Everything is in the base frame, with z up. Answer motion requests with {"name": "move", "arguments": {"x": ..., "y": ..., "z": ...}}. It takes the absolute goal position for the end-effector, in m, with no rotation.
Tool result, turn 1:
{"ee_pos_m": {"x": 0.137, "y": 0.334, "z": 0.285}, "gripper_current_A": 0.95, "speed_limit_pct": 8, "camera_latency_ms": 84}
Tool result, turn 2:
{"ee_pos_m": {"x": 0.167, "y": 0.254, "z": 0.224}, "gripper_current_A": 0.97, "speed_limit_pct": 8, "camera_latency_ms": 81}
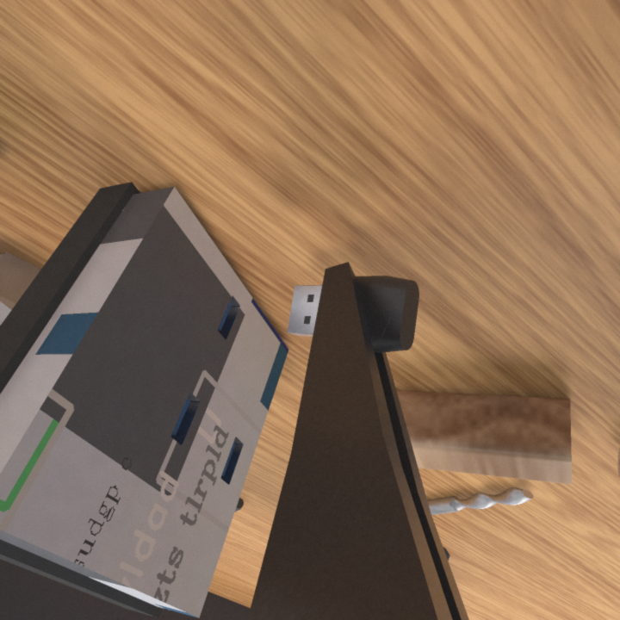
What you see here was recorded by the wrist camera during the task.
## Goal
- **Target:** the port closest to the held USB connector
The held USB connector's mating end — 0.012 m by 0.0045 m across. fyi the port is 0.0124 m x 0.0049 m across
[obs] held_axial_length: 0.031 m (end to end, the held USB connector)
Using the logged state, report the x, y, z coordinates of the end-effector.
{"x": 0.167, "y": 0.254, "z": 0.224}
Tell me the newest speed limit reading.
8%
